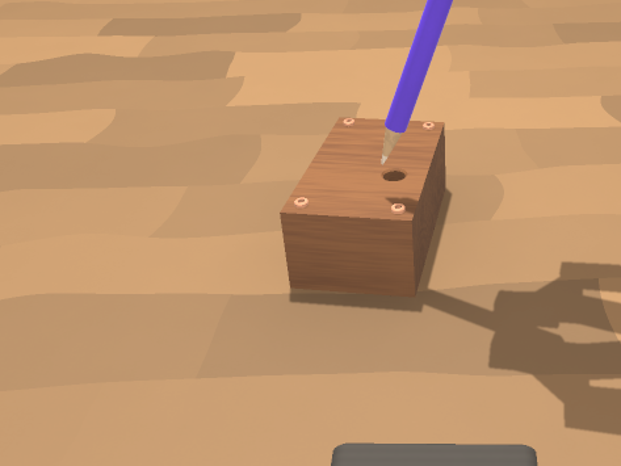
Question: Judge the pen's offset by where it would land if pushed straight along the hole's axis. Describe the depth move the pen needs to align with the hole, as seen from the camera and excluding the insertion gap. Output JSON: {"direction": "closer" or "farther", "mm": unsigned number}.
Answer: {"direction": "farther", "mm": 12.4}
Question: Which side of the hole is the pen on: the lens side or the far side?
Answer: the lens side
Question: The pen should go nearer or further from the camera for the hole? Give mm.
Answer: Further, 12.4 mm.
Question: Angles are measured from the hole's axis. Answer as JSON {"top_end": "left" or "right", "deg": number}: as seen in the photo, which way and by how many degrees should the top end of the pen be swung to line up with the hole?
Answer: {"top_end": "left", "deg": 20}
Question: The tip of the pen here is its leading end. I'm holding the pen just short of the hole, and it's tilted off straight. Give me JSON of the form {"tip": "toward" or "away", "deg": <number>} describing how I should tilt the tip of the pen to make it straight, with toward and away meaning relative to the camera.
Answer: {"tip": "toward", "deg": 4}
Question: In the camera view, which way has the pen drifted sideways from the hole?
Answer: To the left
